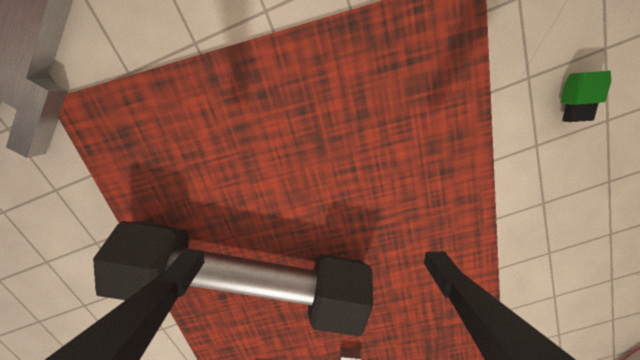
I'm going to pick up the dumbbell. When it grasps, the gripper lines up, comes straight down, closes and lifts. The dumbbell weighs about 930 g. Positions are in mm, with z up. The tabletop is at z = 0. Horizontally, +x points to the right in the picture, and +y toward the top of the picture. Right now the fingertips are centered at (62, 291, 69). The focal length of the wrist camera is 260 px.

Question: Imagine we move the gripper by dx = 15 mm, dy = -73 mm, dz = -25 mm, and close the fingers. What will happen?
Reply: It slips out of the fingers as they lift.

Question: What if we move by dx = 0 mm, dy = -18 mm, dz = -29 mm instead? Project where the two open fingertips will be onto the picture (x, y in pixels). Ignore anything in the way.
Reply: (227, 253) and (402, 254)

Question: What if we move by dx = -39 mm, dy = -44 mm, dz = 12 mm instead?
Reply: (128, 345) and (345, 344)
